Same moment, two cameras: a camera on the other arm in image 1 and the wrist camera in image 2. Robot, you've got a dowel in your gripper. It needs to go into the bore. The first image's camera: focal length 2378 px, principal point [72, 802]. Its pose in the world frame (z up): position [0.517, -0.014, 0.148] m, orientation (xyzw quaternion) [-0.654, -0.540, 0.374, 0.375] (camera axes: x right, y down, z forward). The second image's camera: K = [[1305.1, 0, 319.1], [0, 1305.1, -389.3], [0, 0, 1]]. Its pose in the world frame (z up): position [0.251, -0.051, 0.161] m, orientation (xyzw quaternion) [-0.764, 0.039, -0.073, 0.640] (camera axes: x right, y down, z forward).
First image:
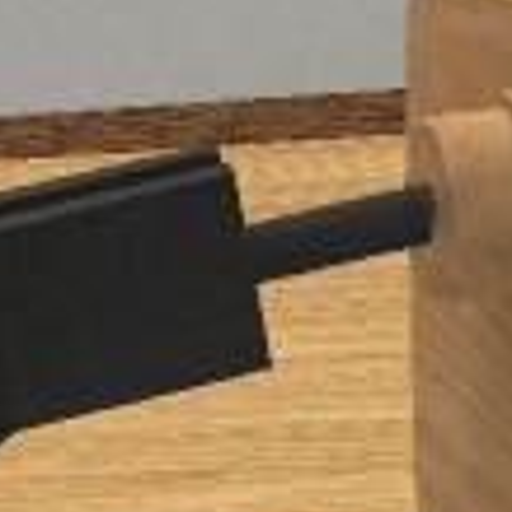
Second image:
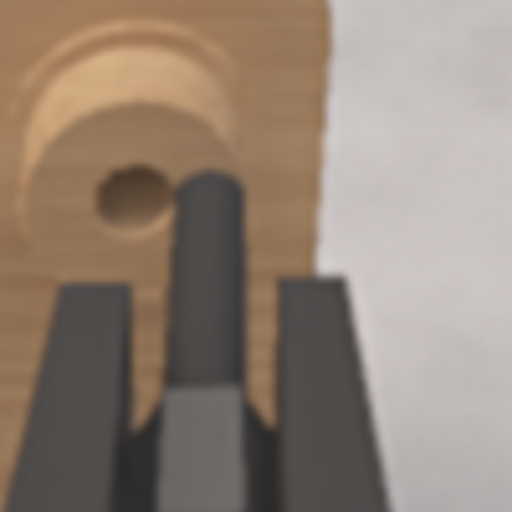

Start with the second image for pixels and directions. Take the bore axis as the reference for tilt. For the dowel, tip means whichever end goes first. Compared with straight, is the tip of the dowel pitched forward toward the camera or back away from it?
The tip is pitched forward toward the camera.
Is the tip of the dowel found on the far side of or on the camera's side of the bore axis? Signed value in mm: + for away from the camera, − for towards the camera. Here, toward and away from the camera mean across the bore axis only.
-0.7
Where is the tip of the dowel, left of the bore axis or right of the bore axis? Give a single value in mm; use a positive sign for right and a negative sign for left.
6.8
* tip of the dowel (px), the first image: [423, 214]
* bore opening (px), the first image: [427, 211]
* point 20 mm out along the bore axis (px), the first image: [252, 231]
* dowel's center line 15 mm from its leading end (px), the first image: [289, 245]
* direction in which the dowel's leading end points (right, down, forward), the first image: [0.97, -0.22, -0.05]
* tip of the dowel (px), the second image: [209, 199]
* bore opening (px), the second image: [133, 200]
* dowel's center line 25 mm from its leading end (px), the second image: [203, 456]
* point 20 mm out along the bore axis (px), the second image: [137, 362]
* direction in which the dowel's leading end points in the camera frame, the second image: [-0.06, -0.31, 0.95]
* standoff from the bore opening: 2.3 mm
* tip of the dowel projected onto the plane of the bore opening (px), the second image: [208, 184]
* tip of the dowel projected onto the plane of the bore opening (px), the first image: [444, 211]
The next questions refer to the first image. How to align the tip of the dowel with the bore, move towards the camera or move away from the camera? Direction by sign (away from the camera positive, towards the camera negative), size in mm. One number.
6.8
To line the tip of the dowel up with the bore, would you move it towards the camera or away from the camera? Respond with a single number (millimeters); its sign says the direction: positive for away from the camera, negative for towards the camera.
6.8
